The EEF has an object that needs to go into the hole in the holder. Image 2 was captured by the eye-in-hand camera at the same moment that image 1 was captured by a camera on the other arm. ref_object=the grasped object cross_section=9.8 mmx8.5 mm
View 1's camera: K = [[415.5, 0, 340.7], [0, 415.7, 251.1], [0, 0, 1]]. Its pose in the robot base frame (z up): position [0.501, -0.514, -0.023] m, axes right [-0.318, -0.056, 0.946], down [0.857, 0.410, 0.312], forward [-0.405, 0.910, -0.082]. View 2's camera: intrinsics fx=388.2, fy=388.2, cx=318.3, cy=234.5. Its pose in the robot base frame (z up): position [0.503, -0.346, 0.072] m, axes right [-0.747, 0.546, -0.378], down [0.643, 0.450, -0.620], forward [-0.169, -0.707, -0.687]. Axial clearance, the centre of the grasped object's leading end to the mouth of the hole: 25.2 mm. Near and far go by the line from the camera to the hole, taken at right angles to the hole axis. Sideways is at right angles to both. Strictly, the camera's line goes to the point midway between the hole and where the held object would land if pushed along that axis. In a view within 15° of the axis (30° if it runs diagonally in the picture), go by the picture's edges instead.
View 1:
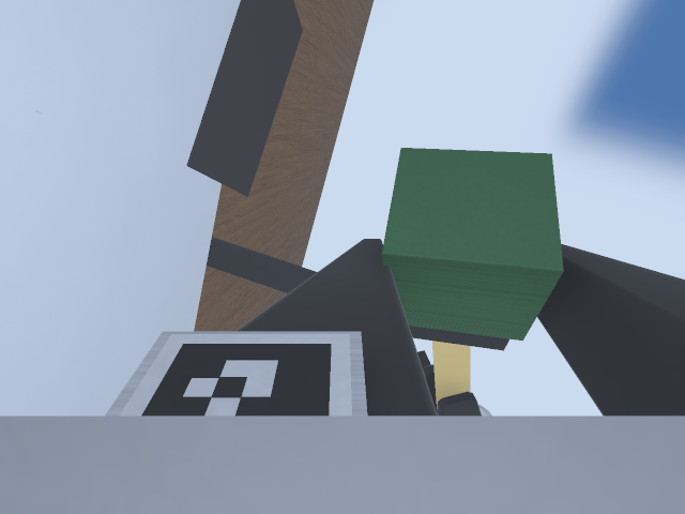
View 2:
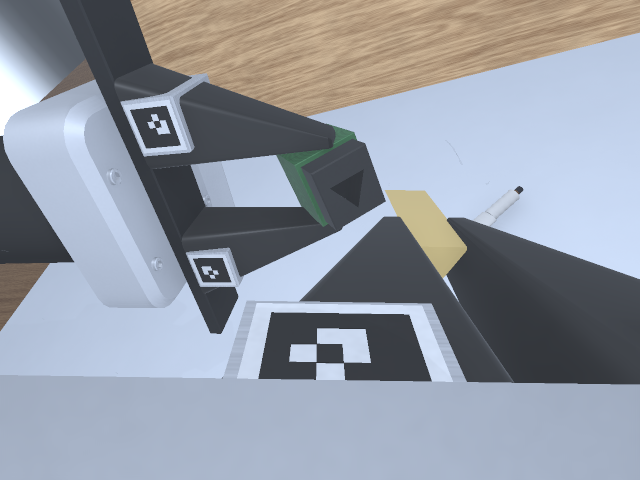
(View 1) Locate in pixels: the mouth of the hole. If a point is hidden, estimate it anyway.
[452, 302]

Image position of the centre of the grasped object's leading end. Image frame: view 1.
[452, 335]

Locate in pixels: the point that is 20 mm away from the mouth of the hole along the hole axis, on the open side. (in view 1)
[445, 338]

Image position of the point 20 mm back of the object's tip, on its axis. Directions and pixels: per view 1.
[453, 383]

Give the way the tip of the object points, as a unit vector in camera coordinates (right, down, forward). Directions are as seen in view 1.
[-0.17, -0.82, -0.55]

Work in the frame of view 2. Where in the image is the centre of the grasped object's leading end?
[403, 201]

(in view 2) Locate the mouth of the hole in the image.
[350, 188]

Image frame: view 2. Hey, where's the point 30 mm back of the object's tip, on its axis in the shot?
[436, 258]

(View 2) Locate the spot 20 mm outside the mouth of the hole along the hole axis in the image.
[383, 208]

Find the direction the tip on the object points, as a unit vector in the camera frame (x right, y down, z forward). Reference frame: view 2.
[0.01, -0.42, 0.91]

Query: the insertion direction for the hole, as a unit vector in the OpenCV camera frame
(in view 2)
[-0.36, -0.36, 0.86]

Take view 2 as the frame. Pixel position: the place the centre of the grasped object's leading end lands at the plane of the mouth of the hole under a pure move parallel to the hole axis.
[358, 177]

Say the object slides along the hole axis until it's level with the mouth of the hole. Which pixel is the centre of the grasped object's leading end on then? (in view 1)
[462, 289]

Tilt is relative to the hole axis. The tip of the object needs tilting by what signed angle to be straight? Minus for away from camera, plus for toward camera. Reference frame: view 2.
+17.6°

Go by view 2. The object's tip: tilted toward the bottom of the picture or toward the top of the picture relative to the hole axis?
up

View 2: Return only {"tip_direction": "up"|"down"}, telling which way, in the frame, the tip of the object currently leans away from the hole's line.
{"tip_direction": "up"}

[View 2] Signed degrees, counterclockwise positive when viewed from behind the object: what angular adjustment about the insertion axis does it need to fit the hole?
+24.5

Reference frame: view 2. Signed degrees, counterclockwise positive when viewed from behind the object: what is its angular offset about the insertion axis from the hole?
-24.5

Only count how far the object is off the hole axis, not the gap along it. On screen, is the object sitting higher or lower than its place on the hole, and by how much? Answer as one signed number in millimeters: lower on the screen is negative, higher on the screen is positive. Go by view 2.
+4 mm

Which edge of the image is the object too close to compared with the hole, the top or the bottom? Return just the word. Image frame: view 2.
top

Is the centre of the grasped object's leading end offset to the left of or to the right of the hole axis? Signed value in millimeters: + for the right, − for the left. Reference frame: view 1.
2

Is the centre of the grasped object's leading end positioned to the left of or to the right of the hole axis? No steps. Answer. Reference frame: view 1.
right
